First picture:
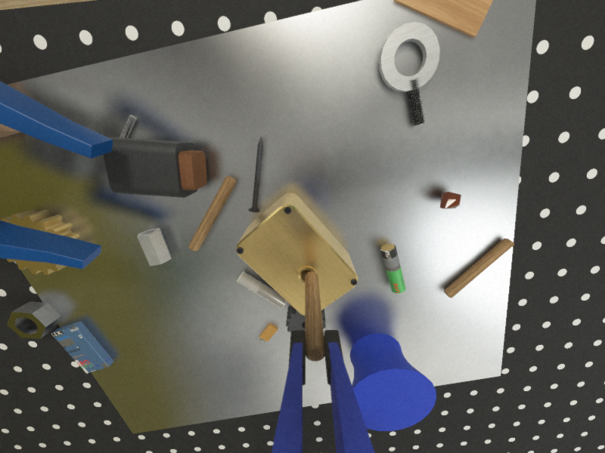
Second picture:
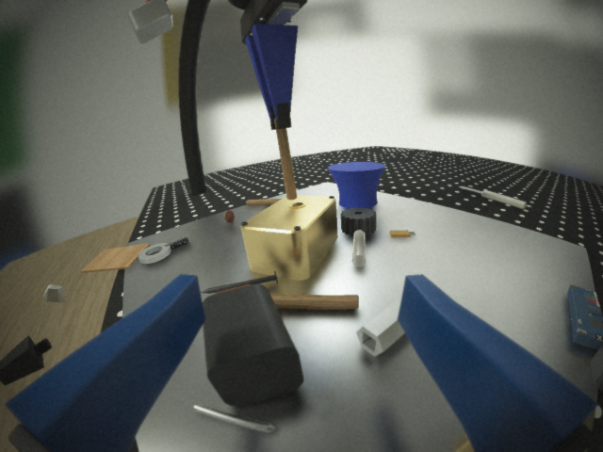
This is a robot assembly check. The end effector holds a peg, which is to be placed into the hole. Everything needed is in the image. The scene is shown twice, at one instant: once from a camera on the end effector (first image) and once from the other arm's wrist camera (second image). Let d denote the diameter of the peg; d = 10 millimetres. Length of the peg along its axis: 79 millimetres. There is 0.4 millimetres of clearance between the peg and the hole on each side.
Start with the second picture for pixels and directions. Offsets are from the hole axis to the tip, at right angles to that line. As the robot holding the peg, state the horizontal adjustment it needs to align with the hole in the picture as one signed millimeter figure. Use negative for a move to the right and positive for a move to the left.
-4.2 mm
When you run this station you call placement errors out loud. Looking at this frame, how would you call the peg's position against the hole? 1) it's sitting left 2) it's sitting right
1
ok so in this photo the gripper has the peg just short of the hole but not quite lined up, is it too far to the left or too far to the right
too far to the left
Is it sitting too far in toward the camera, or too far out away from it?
Too far out away from it
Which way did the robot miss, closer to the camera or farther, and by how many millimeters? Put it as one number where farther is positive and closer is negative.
+2.3 mm
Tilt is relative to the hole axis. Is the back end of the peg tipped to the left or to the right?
left
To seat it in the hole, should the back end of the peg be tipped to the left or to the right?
right
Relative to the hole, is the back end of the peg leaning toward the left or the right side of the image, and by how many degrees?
Toward the left side, 2 degrees
